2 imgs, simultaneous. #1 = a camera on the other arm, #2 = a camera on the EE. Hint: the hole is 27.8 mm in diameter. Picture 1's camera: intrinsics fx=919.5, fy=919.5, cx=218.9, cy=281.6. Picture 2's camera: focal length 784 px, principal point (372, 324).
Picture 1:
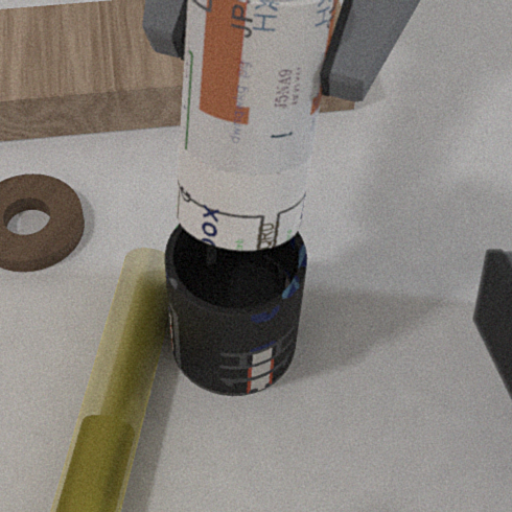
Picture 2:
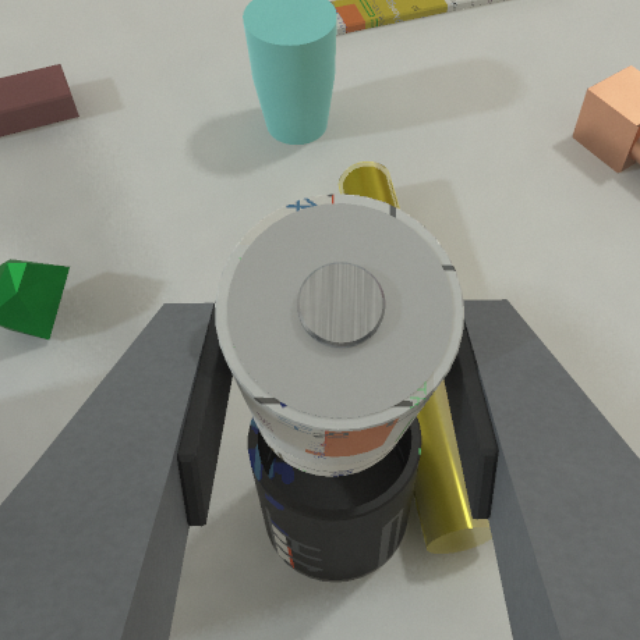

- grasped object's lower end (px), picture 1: (238, 214)
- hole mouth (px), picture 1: (235, 255)
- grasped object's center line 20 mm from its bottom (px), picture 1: (247, 128)
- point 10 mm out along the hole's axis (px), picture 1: (236, 227)
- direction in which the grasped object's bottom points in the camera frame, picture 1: [-0.08, 0.78, 0.62]
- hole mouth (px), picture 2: (335, 436)
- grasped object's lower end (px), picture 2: (332, 397)
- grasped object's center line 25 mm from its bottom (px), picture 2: (335, 362)
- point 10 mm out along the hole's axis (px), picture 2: (334, 410)
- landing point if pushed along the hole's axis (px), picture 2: (333, 436)
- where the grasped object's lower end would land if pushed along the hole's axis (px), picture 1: (237, 255)
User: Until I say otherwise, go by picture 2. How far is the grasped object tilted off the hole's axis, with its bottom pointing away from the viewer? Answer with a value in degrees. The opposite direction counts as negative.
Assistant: 18
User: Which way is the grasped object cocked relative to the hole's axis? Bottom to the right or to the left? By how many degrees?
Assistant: left, 1°
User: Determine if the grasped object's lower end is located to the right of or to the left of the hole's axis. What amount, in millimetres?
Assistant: left, 0.3 mm
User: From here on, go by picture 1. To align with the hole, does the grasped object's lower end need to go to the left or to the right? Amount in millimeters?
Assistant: left, 0.3 mm
